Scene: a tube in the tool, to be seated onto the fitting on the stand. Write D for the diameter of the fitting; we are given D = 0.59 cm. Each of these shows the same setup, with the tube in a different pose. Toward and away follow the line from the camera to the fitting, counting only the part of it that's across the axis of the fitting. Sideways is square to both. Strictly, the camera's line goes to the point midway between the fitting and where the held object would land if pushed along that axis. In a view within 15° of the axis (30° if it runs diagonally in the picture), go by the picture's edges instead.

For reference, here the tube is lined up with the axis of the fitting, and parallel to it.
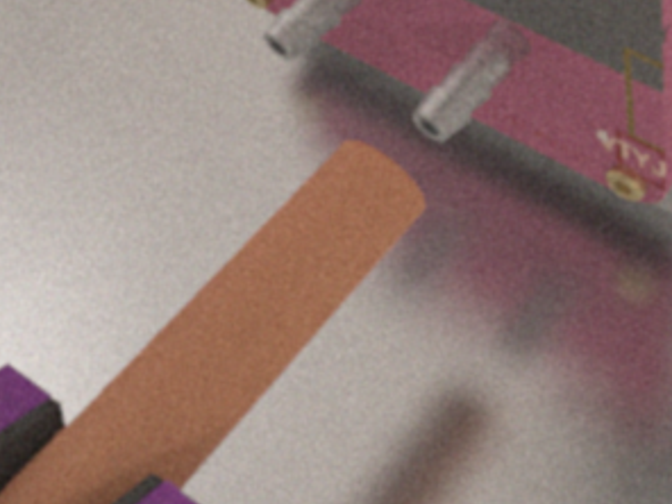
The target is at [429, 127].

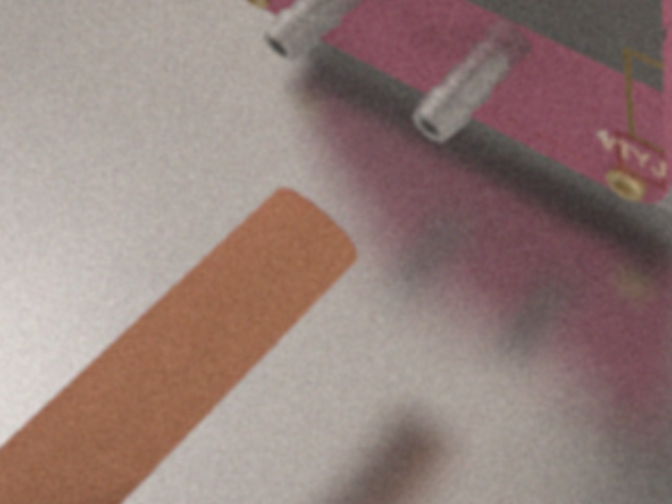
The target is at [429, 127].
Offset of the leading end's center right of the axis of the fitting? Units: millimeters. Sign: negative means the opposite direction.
-1.7
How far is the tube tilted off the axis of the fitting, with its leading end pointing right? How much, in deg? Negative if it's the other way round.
3

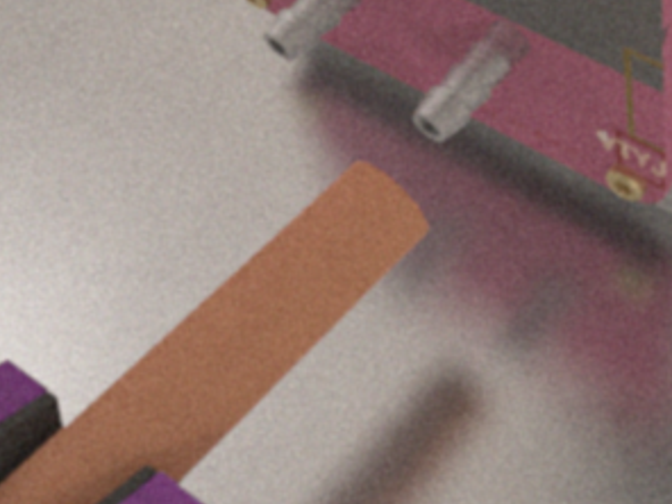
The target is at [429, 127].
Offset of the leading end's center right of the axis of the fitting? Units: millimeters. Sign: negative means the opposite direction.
2.2
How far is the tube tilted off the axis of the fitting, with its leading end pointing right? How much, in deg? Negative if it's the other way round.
4

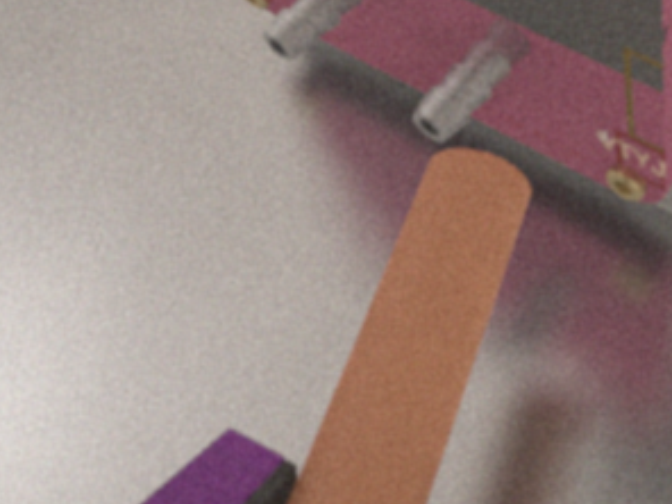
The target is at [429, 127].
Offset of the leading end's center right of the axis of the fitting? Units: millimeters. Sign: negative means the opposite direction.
8.1
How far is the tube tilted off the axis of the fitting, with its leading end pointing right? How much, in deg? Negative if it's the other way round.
-17
